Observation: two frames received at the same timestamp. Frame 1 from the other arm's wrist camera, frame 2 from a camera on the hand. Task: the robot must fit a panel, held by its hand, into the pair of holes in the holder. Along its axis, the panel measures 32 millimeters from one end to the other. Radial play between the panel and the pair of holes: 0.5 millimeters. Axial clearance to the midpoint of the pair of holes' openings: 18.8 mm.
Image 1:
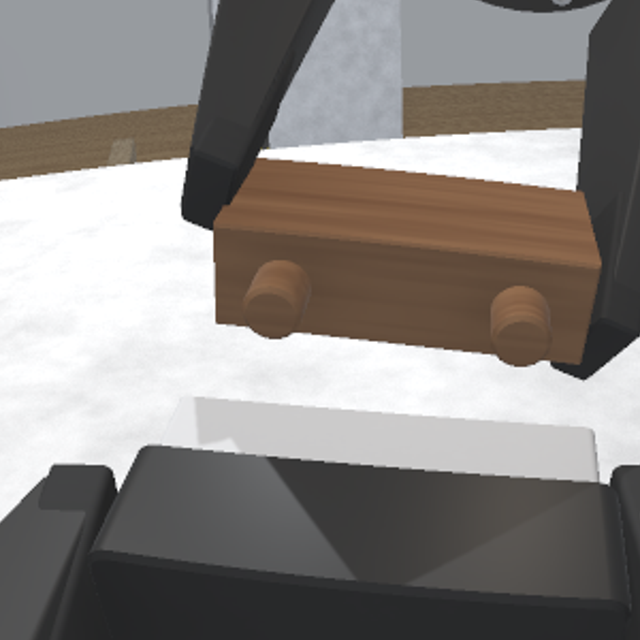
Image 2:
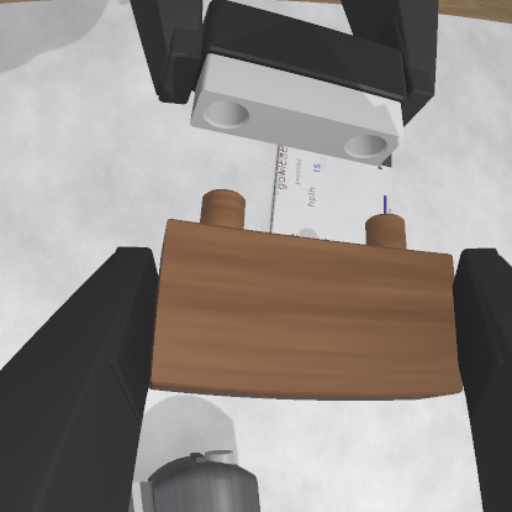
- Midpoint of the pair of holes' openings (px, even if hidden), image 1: (382, 459)
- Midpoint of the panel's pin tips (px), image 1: (395, 329)
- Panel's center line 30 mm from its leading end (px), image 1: (413, 224)
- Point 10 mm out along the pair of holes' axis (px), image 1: (392, 401)
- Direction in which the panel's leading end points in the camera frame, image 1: [-0.12, 0.53, -0.84]
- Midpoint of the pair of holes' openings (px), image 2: (298, 131)
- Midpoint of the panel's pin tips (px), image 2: (308, 209)
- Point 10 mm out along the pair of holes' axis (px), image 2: (298, 175)
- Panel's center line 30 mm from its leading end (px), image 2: (306, 382)
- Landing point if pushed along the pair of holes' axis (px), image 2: (309, 121)
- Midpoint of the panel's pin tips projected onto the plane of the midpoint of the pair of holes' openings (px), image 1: (376, 430)

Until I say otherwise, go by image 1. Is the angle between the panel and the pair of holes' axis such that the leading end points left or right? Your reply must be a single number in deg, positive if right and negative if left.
0

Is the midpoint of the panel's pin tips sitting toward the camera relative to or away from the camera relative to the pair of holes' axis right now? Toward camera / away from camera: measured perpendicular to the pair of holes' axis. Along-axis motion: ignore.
Toward

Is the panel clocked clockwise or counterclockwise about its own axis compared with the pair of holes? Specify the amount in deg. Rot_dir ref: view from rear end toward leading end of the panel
Counterclockwise, 3 deg

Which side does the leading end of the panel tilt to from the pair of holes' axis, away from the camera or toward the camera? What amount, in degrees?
Toward, 2 deg

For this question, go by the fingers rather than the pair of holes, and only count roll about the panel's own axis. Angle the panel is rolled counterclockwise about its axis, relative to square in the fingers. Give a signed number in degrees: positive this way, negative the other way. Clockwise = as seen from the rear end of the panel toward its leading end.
-18
